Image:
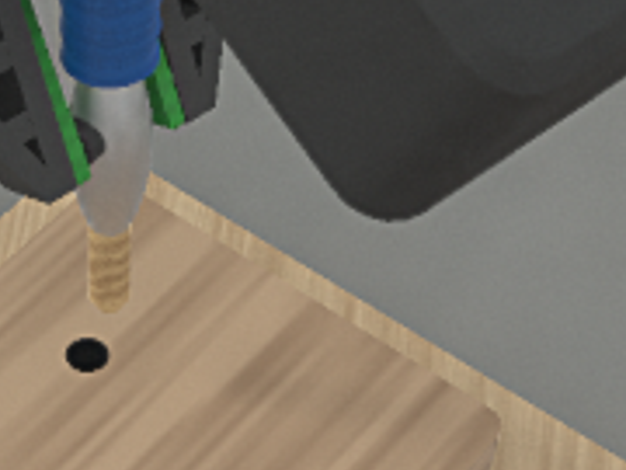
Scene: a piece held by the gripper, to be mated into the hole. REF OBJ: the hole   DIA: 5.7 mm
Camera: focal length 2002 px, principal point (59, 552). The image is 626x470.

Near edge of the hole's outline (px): (87, 371)
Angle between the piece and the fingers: 28 degrees
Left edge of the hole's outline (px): (65, 354)

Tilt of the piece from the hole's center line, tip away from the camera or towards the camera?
Towards
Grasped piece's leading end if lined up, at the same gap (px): (86, 300)
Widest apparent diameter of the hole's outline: 43 px
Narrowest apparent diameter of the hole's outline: 34 px

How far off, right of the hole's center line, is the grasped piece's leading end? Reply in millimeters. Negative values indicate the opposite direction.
+3

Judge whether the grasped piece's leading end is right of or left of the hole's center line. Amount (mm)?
Right, 3 mm
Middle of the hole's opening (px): (87, 354)
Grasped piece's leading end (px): (109, 305)
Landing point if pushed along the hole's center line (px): (109, 359)
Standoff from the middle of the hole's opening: 11 mm
